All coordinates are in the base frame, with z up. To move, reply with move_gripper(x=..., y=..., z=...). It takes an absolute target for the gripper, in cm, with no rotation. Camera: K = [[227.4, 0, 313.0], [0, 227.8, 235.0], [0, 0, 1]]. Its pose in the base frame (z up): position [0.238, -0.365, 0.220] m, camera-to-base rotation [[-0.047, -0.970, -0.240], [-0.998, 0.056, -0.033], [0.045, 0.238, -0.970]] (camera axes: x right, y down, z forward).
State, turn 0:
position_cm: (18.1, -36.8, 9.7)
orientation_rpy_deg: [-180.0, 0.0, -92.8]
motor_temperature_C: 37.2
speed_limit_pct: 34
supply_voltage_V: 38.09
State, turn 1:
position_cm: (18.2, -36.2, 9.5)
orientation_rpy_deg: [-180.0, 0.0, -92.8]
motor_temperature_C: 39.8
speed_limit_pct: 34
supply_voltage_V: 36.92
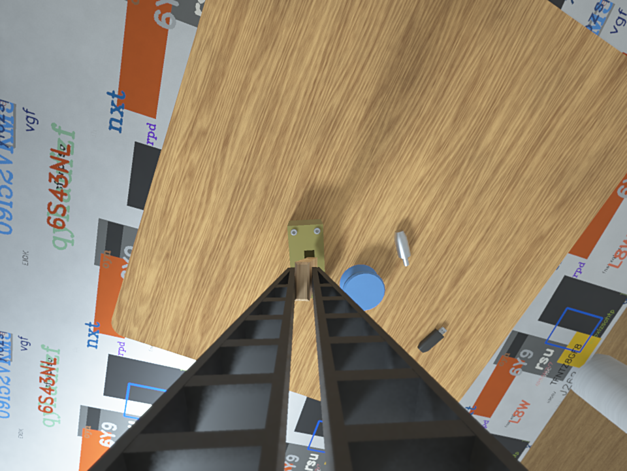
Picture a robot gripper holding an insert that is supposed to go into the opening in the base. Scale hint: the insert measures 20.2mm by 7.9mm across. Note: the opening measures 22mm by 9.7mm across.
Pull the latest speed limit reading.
34%
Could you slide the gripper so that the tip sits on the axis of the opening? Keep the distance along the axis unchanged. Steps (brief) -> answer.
Now at (18.2, -36.2, 9.5)
Move by (0.3, 0.2, 0.0)
x: 18.2 + 0.3 = 18.5
y: -36.2 + 0.2 = -36.0
z: 9.5 + 0.0 = 9.5
Answer: move_gripper(x=18.5, y=-36.0, z=9.5)
